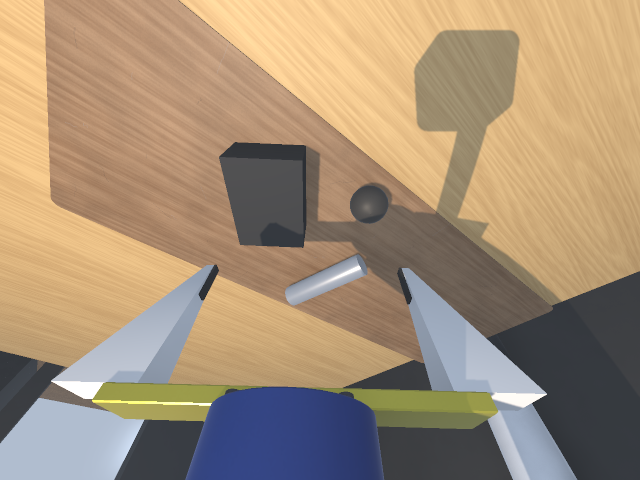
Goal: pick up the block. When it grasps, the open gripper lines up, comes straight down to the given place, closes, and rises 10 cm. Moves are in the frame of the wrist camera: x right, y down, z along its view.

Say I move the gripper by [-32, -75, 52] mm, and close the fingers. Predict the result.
It's held firmly, and lifts cleanly.

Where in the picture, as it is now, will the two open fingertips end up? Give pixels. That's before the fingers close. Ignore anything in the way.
[207, 169] and [336, 170]

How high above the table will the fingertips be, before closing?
23 mm

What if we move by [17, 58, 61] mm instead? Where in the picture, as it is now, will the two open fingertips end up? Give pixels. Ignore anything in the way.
[269, 325] and [393, 328]

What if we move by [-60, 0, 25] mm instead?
[148, 263] and [299, 265]

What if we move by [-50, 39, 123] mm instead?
[222, 288] and [316, 290]

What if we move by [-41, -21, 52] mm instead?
[196, 234] and [326, 236]

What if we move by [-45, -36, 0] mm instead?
[142, 207] and [320, 209]

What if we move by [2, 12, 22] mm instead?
[235, 280] and [389, 282]

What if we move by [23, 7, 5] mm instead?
[258, 277] and [432, 280]

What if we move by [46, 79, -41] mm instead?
[283, 467] and [543, 476]
